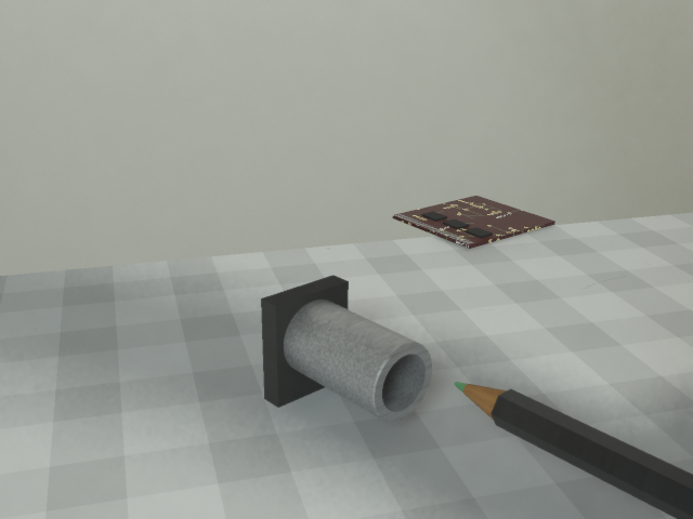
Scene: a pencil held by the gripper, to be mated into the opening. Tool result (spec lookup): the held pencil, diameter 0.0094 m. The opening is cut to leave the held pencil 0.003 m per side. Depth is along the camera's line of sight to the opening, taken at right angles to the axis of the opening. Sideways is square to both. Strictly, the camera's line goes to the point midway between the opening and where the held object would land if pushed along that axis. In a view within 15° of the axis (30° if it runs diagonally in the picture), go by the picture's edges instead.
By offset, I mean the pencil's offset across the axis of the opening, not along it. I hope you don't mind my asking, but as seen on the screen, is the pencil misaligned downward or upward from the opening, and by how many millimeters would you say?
Upward, 5.7 mm
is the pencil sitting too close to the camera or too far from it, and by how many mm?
too far from the camera, 7.8 mm
